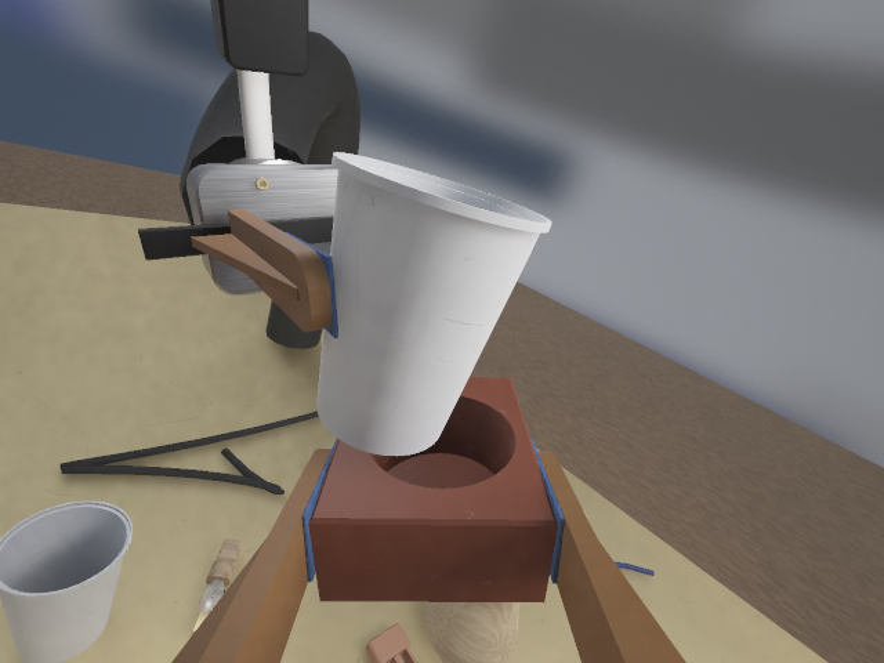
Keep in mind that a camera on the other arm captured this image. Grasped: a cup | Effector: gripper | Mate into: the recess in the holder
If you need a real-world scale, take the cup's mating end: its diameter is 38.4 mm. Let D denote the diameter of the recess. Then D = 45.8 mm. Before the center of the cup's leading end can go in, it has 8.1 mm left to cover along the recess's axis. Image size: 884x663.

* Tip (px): (381, 410)
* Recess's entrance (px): (441, 433)
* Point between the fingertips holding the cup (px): (426, 282)
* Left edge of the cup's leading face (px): (318, 398)
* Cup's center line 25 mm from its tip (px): (402, 339)
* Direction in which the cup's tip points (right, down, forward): [-0.29, 0.88, 0.39]
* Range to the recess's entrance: 13.2 cm
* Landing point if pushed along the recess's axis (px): (382, 432)
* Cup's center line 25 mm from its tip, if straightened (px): (378, 335)
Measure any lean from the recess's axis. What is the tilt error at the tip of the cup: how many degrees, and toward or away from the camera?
2° away from the camera
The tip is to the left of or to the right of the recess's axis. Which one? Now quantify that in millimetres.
18.3 mm left
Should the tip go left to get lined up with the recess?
No
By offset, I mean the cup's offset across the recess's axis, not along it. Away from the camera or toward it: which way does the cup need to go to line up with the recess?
toward
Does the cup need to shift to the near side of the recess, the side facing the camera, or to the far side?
near
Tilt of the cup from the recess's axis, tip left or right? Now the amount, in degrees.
16° left
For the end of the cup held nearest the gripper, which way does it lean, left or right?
right
